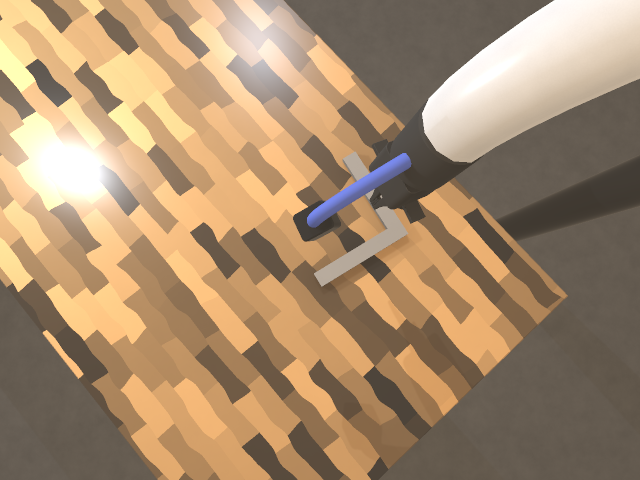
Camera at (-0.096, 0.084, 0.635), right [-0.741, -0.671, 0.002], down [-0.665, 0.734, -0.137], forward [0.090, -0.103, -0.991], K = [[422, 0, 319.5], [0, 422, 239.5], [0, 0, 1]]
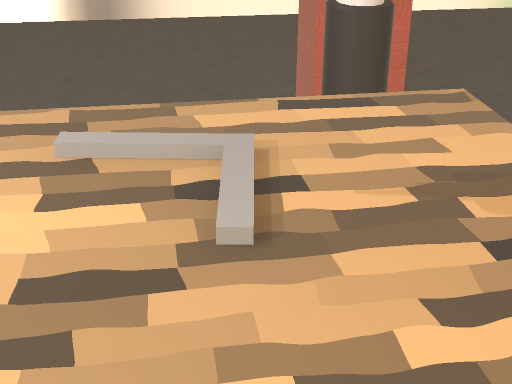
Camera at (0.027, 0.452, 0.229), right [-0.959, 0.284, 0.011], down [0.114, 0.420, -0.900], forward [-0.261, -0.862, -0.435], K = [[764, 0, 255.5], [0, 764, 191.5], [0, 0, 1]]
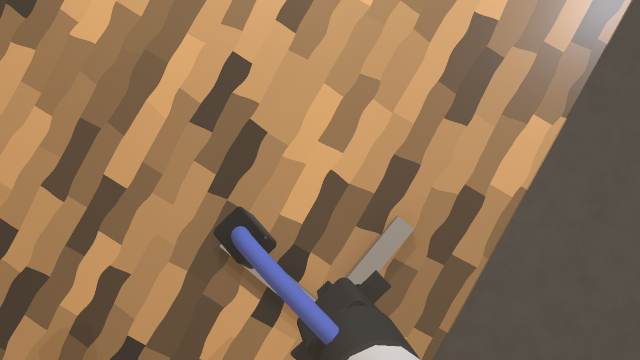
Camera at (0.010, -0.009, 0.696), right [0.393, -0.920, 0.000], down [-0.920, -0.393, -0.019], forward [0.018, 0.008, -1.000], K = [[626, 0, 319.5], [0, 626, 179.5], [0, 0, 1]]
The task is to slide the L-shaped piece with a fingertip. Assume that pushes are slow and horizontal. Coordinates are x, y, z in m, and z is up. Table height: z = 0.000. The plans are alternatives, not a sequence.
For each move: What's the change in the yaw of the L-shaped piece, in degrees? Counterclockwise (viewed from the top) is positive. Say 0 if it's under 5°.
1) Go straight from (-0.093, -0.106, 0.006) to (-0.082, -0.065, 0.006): 0
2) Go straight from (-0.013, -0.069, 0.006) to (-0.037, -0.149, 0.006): -33
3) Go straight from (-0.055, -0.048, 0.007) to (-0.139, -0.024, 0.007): 0
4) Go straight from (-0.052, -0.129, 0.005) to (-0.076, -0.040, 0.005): 0
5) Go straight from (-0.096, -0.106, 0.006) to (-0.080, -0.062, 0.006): 0
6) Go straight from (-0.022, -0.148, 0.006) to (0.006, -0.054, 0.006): 29
